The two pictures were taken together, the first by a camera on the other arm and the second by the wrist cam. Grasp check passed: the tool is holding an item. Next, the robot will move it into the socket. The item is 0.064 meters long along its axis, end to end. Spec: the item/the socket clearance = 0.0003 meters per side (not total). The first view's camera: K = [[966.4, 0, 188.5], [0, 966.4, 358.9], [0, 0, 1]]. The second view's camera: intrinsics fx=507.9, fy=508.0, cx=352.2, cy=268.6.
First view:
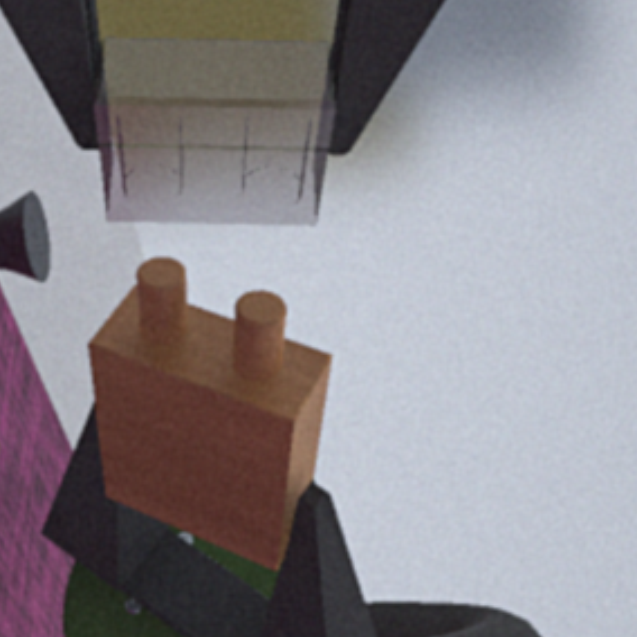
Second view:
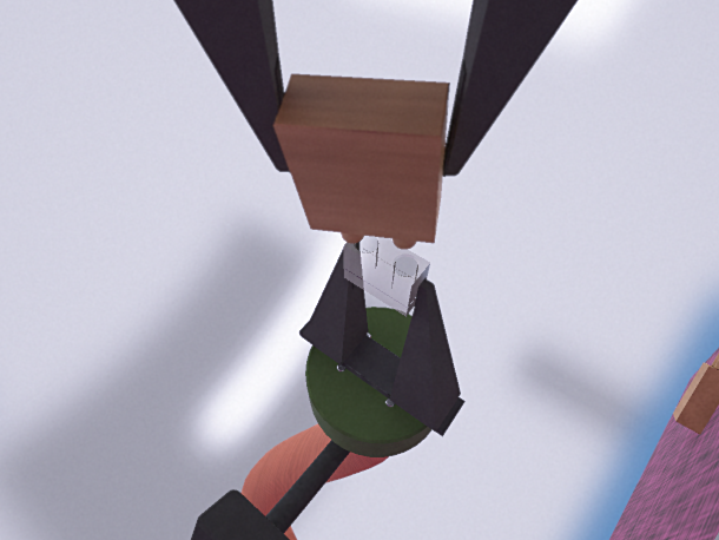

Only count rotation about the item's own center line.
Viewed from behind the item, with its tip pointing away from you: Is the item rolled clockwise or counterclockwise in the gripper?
clockwise
